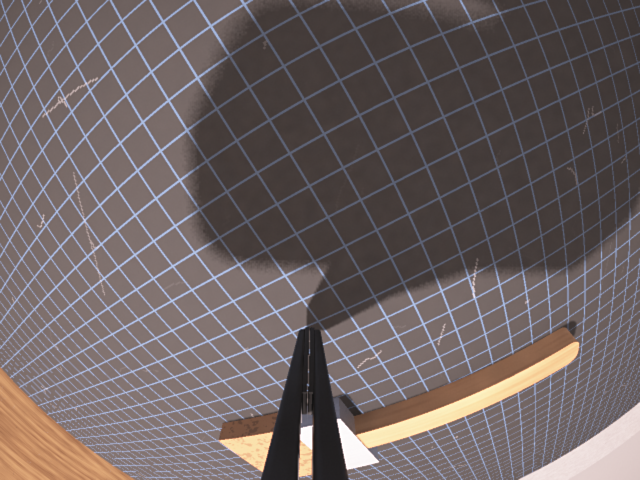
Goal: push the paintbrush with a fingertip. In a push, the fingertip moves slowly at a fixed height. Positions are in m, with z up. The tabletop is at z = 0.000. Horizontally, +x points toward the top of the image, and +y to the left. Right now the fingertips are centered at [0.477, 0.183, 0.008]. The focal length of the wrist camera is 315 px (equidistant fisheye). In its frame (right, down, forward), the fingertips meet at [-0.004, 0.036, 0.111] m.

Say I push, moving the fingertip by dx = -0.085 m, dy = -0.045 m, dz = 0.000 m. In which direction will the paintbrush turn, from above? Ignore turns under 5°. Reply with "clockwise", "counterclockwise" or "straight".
clockwise

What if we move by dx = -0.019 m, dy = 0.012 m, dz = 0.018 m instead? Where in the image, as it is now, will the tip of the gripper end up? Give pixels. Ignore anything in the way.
[277, 407]

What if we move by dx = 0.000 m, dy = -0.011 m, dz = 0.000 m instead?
[340, 337]

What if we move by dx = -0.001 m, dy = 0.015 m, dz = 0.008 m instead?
[266, 354]

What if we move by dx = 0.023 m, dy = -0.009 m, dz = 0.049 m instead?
[345, 415]
